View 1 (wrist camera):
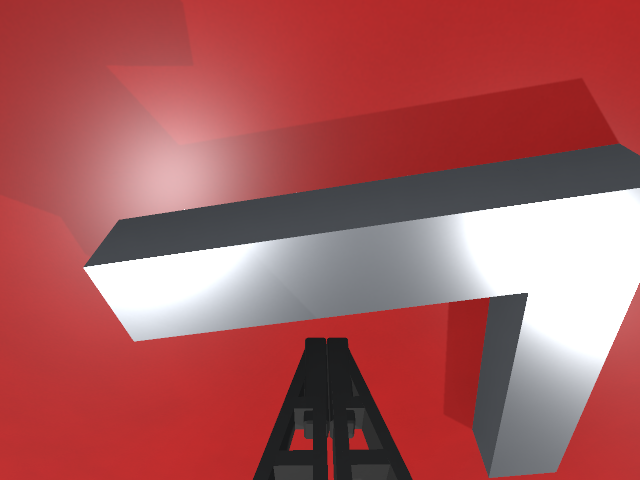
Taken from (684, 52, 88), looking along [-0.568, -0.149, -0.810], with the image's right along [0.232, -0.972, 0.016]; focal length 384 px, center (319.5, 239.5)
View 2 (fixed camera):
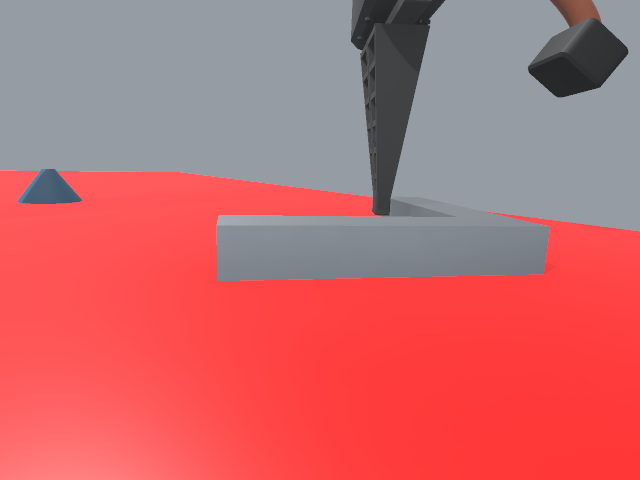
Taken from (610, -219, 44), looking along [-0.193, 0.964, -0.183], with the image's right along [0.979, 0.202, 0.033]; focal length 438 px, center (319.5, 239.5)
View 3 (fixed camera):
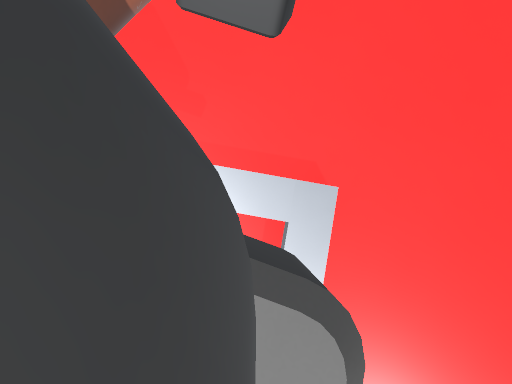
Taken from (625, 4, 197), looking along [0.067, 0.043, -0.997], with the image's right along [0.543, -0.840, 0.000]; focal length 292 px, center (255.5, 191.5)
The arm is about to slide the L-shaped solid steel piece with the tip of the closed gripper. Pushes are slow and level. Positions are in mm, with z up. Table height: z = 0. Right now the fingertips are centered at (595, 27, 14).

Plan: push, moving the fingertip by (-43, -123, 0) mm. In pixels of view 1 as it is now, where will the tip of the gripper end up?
(592, 454)

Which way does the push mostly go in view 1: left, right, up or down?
right

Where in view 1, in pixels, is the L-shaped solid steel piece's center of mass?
(451, 314)

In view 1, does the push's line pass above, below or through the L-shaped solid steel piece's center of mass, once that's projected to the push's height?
Below it

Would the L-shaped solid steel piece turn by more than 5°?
Yes

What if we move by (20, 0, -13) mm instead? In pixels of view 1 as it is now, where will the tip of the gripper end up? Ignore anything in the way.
(341, 267)

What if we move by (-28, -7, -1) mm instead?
(326, 397)

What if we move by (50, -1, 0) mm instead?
(382, 206)

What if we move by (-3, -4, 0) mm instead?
(337, 354)
